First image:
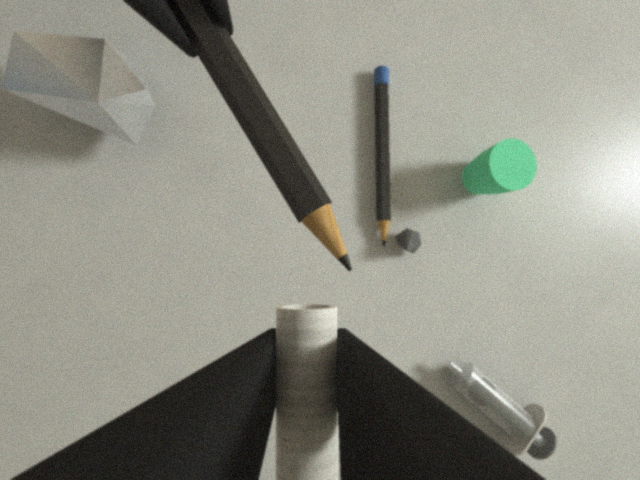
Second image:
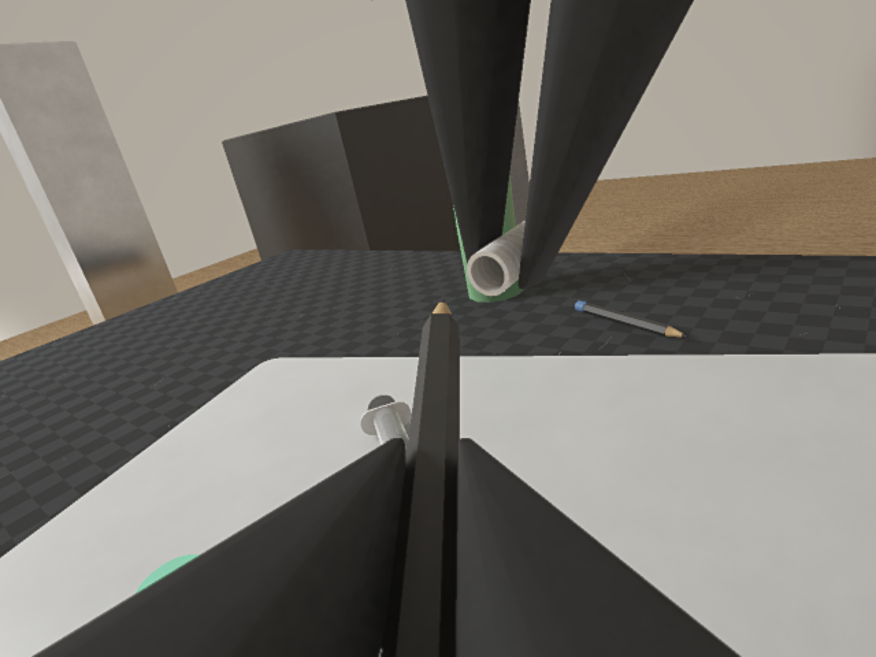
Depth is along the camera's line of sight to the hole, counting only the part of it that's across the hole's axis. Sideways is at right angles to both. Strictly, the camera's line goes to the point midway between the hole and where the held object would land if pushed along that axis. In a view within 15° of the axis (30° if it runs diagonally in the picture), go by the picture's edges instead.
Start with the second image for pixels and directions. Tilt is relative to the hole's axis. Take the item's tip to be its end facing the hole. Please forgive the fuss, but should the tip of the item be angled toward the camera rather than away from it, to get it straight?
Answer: Yes
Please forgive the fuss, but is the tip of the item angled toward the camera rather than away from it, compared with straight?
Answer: No
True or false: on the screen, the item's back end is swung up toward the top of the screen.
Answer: False
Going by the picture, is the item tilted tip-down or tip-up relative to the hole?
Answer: tip-up
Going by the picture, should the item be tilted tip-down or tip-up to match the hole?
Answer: tip-down
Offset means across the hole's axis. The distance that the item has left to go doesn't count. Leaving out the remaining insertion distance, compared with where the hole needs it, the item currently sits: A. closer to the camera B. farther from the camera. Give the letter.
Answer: B
